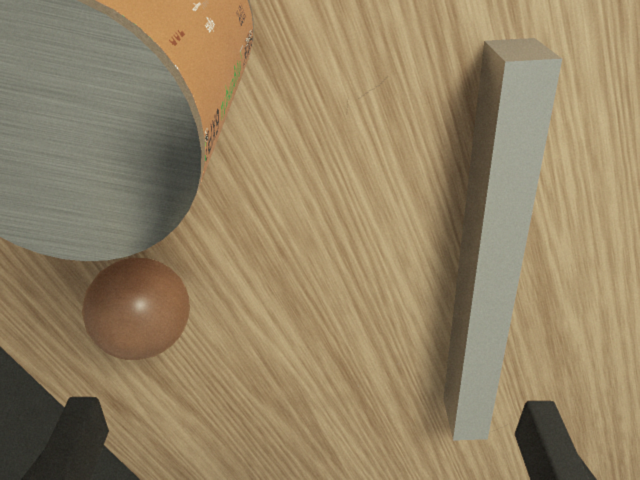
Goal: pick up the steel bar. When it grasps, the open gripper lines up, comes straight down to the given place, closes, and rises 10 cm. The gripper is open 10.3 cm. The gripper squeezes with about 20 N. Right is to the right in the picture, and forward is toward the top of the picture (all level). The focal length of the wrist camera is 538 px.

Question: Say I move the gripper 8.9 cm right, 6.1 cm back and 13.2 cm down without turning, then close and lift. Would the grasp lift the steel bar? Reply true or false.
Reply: true

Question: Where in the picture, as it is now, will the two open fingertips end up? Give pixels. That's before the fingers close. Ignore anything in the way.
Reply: [389, 277] and [588, 279]

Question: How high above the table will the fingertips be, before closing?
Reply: 1.7 cm

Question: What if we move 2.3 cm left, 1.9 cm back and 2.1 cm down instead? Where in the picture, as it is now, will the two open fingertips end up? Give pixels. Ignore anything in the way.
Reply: [65, 398] and [407, 400]

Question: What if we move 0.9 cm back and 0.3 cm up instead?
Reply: [108, 447] and [515, 450]

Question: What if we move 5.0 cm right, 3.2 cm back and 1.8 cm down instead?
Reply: [308, 430] and [638, 433]

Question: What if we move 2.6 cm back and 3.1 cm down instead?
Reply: [154, 385] and [473, 388]

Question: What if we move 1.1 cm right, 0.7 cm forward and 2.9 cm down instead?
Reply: [170, 314] and [529, 317]
